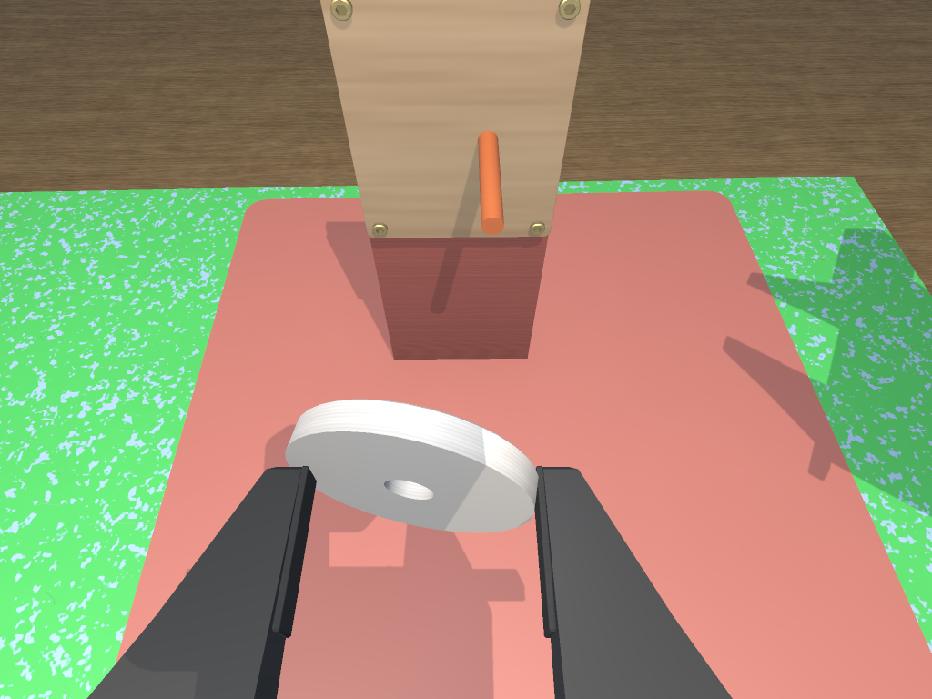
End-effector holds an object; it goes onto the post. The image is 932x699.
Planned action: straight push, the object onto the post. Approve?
No. Tilt the object's tail end 11.6 degrees right, pivoting on its leading end. Shift the object 16.3 mm right and 28.4 mm to the far side. Then push it straight on.
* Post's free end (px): (492, 226)
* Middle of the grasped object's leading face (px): (416, 460)
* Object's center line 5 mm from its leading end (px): (408, 489)
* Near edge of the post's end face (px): (493, 217)
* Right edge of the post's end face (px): (504, 225)
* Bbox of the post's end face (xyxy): [481, 217, 504, 234]
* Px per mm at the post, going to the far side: 2.6
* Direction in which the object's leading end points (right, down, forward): [0.19, -0.82, 0.55]
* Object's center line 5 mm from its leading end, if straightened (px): (415, 490)
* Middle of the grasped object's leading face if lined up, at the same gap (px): (508, 514)
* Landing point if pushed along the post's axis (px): (430, 140)
